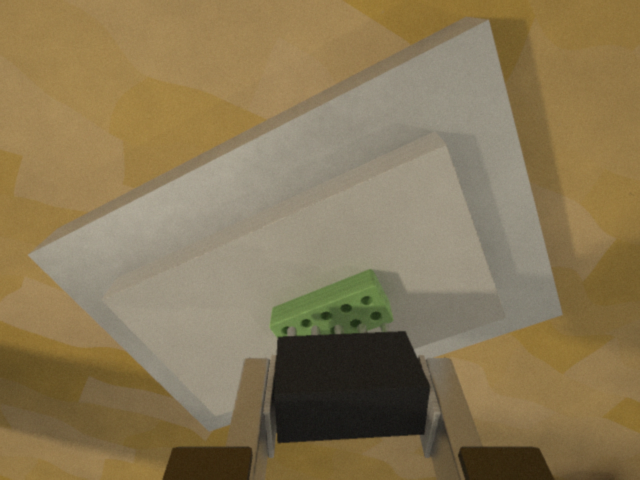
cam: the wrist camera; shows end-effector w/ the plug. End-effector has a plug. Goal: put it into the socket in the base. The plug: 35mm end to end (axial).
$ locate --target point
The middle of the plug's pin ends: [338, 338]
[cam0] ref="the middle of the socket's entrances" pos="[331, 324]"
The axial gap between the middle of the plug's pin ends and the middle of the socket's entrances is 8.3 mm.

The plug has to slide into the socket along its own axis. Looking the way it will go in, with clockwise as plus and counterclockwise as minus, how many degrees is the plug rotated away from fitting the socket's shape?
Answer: +26°

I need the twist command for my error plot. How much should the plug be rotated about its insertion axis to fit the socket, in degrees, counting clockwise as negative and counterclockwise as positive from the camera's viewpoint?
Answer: 26°

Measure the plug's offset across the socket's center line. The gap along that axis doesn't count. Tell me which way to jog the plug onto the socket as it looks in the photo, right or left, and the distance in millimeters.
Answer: Left, 2.4 millimeters

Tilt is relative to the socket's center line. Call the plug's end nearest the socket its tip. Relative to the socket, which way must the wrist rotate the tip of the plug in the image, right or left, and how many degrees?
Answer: Right, 4 degrees

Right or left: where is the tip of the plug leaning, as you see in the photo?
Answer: left

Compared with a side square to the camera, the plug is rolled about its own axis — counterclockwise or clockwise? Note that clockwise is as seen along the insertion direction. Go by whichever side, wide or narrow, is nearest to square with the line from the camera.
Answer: clockwise

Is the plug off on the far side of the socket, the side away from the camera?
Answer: No

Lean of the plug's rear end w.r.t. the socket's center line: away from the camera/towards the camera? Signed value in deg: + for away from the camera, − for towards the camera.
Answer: -9

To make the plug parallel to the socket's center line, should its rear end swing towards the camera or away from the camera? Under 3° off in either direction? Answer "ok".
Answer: away

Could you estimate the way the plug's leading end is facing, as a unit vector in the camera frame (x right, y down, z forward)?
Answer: [-0.07, -0.37, 0.93]

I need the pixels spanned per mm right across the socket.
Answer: 2.7

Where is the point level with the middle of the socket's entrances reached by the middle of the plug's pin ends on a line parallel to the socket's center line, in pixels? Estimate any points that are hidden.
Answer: [337, 322]

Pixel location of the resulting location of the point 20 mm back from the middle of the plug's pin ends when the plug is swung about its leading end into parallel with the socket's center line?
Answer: [341, 385]

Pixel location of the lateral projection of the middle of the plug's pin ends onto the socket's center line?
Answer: [331, 340]
